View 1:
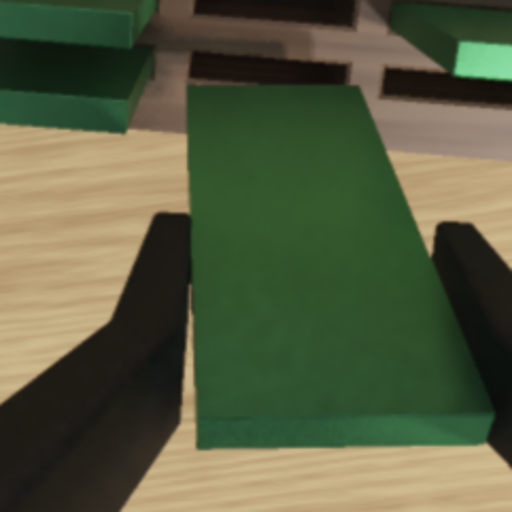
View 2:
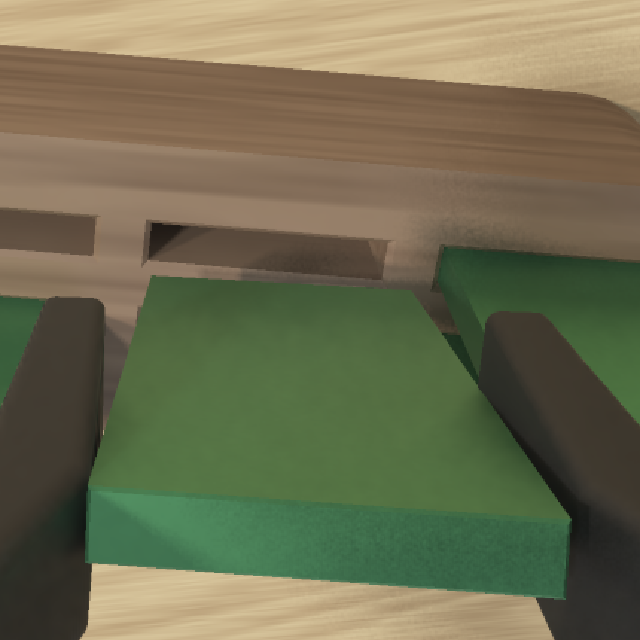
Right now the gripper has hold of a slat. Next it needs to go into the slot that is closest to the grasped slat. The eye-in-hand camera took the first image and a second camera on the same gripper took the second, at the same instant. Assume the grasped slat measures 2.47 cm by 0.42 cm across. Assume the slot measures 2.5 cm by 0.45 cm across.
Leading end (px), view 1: [272, 96]
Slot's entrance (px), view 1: [267, 72]
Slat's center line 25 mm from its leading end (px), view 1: [296, 209]
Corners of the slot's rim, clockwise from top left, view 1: [189, 51], [348, 64], [344, 92], [187, 79]
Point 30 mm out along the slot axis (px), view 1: [282, 125]
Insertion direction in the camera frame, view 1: [0.02, -0.24, 0.97]
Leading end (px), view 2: [279, 303]
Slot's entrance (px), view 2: [267, 254]
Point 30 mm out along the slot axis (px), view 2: [297, 426]
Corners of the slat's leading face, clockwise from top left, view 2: [151, 275], [410, 289], [408, 332], [149, 317]
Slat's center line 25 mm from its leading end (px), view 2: [293, 379]
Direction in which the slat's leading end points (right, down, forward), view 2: [0.09, -0.06, 0.99]
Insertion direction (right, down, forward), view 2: [0.03, -0.36, 0.93]
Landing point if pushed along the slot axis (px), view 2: [268, 246]
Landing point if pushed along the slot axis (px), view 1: [267, 78]

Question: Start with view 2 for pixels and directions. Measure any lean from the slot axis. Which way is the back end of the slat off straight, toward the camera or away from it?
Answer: Toward the camera, by 17.4°.

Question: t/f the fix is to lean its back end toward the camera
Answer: false

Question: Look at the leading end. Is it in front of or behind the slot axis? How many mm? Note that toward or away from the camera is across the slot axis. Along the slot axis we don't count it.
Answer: In front, 1.0 mm

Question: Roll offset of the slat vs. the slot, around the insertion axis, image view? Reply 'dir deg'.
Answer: ccw 3.2

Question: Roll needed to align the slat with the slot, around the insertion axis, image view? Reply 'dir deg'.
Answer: cw 3.2

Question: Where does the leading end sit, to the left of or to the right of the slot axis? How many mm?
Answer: Right, 0.3 mm

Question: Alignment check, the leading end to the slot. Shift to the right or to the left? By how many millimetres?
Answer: Left, 0.3 mm

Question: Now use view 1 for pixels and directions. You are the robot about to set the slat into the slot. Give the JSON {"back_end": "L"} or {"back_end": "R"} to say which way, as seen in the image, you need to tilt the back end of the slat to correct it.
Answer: {"back_end": "L"}

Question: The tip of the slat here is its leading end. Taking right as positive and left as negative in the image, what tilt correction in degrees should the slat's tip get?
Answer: 3.2°
